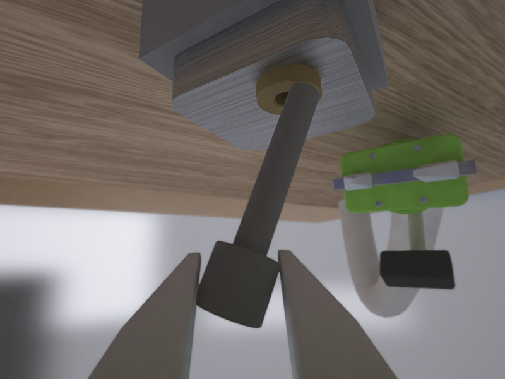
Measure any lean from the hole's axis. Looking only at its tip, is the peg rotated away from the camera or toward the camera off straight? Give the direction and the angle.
Away from the camera, 7°
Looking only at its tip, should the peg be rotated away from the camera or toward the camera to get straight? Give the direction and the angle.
Toward the camera, 7°
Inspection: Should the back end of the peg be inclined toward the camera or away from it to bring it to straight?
The back end should be inclined 7° away from the camera.
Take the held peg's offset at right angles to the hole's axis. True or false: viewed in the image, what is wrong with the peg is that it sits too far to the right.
True
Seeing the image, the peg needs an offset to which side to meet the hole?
The left
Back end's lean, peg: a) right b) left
b
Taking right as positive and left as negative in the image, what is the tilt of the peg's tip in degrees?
21°
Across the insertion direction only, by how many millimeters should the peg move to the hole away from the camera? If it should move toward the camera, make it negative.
+12 mm
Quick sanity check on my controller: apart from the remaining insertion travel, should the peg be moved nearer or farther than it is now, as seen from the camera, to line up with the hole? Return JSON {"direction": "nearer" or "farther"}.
{"direction": "farther"}
